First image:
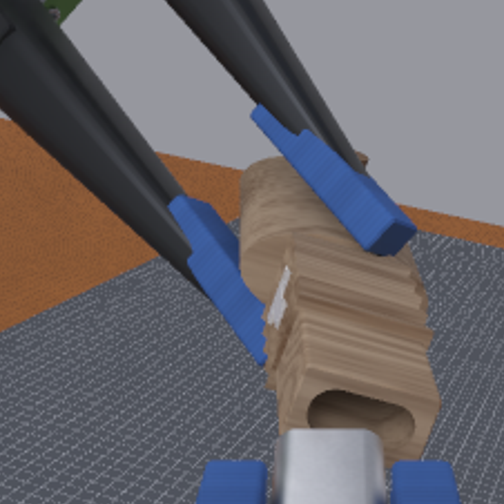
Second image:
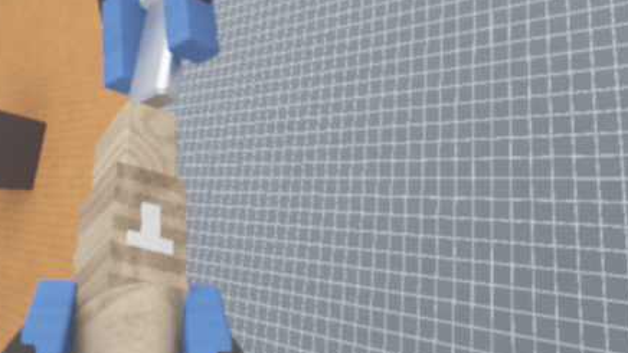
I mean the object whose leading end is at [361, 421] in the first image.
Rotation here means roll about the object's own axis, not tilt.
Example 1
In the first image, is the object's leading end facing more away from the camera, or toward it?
toward

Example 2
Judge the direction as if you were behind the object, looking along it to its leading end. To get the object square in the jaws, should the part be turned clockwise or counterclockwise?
counterclockwise

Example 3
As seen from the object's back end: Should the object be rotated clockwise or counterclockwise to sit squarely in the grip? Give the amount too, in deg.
counterclockwise, 22 degrees
